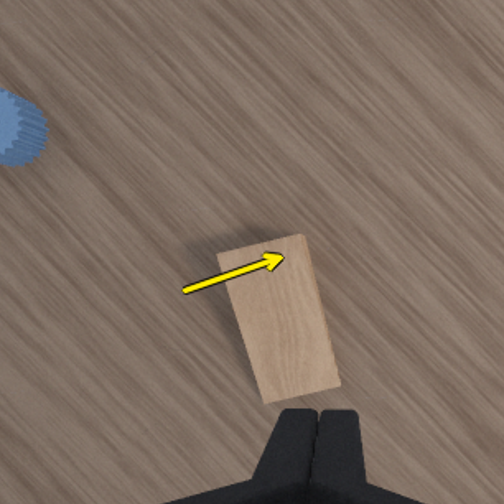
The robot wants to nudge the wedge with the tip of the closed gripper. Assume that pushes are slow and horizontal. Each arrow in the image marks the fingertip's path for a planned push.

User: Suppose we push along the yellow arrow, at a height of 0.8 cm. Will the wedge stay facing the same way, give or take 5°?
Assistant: No
